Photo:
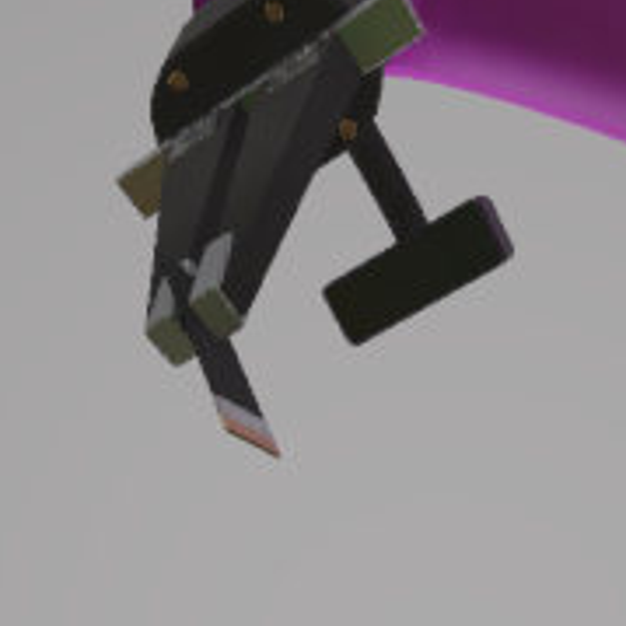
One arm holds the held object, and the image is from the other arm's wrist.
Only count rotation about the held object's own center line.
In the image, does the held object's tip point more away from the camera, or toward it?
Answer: toward
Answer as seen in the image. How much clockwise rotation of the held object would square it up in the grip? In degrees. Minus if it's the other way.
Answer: 10
